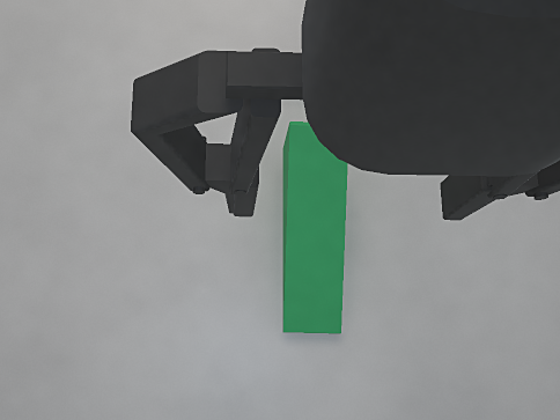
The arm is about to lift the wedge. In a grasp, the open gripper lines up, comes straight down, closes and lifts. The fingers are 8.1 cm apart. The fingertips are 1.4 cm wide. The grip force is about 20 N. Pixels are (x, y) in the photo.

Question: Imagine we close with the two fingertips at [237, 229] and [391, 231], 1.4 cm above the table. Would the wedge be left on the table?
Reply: No
